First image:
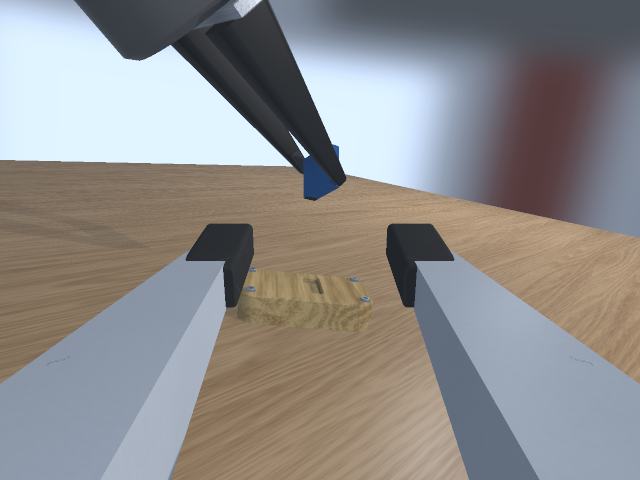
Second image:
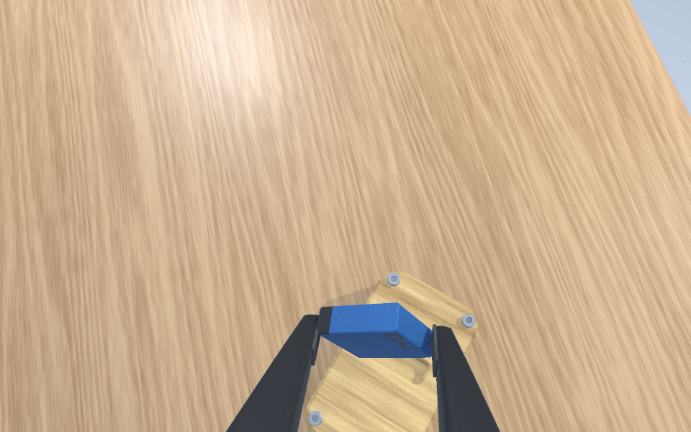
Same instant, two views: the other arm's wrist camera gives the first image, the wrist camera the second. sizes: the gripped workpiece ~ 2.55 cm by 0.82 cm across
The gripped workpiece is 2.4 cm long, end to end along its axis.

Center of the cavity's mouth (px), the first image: [311, 284]
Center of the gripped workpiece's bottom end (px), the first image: [321, 193]
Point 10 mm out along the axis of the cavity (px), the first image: [314, 268]
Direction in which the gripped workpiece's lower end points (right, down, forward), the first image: [0.01, 0.96, -0.27]
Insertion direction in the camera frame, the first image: [-0.14, 0.96, 0.23]
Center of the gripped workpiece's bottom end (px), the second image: [394, 344]
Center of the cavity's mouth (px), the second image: [393, 357]
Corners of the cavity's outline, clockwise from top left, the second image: [370, 330], [429, 364], [418, 386], [358, 351]
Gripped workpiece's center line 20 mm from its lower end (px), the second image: [363, 323]
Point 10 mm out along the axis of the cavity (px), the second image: [394, 355]
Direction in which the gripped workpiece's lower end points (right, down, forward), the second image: [0.50, 0.46, 0.73]
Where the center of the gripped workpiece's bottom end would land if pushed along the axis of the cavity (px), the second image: [389, 360]
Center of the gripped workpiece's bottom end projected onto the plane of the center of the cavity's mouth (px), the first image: [308, 283]

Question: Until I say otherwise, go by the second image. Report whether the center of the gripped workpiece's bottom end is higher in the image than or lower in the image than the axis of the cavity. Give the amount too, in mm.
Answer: Lower, 0.9 mm

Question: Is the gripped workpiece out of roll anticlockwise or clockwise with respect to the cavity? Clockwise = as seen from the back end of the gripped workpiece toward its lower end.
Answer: Anticlockwise

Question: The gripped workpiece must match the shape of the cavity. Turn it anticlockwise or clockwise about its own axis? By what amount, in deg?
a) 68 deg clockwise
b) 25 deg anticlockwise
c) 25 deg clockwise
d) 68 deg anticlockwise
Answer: c

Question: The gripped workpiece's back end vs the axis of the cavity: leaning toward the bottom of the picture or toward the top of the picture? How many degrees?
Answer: Up, 11 deg

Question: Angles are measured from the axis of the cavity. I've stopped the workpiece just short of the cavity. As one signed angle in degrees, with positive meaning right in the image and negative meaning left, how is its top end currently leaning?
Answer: -28°
